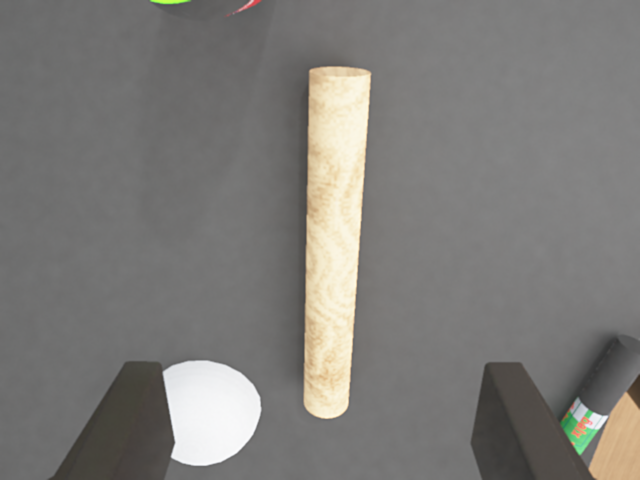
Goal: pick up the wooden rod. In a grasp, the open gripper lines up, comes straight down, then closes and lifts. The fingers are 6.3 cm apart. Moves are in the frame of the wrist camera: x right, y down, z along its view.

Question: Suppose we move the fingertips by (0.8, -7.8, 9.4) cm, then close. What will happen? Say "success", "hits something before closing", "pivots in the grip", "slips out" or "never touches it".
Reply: success

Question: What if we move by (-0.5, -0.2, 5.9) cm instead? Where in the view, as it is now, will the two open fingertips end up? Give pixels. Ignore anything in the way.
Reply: (207, 340) and (405, 341)
